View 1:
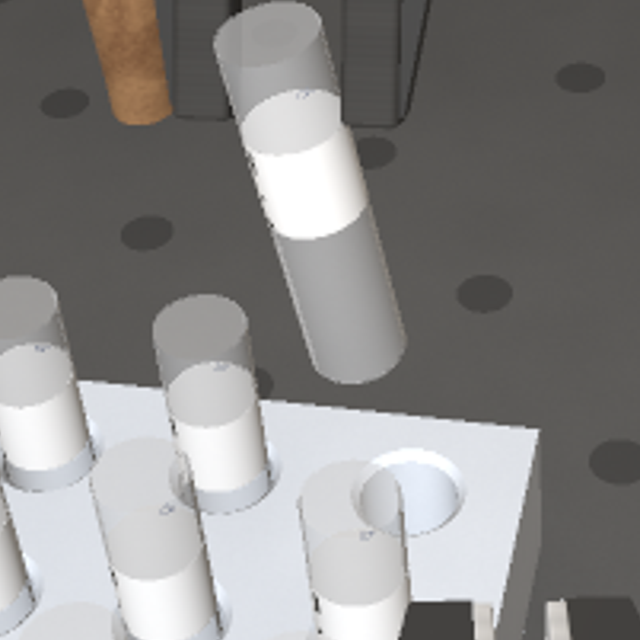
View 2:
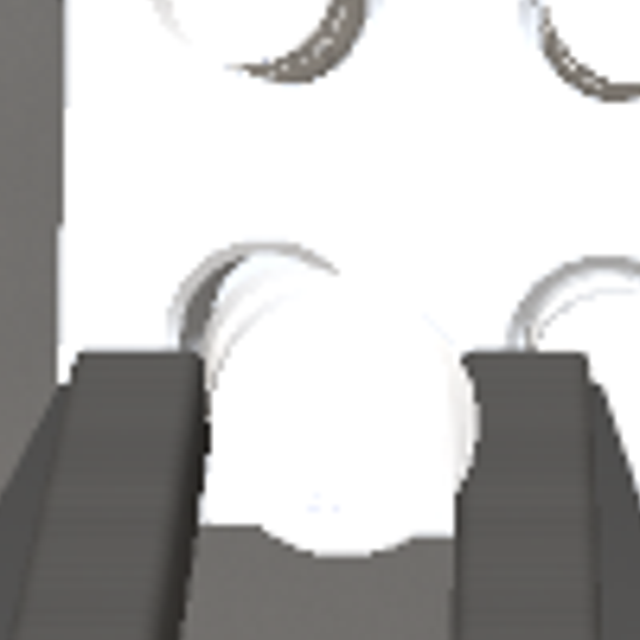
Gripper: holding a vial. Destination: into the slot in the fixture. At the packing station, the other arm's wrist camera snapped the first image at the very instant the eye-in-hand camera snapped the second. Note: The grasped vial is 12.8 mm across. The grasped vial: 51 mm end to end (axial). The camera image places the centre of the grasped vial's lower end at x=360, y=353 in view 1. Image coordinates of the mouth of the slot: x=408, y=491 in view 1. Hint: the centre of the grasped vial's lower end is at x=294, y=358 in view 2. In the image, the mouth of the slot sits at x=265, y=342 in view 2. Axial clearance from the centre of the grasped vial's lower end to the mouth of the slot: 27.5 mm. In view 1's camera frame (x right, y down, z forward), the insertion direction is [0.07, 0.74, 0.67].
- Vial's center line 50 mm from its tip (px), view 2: x=343, y=421
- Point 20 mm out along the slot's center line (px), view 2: x=238, y=361
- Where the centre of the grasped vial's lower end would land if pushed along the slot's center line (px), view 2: x=324, y=331
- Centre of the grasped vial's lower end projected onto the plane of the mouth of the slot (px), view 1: x=374, y=493

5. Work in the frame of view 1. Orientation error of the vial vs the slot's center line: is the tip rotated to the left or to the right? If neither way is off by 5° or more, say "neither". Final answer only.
Right
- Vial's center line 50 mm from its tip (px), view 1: x=270, y=44
